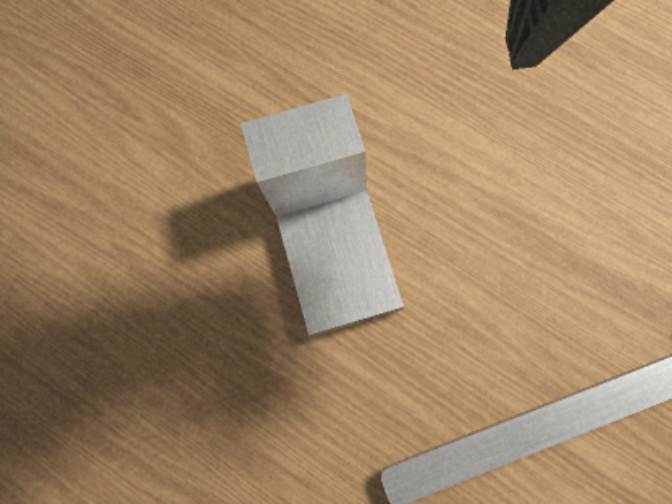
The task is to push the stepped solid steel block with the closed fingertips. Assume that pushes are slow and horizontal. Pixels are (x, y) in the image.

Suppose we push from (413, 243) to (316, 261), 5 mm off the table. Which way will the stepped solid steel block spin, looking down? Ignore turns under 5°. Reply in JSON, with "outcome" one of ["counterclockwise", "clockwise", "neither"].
{"outcome": "clockwise"}
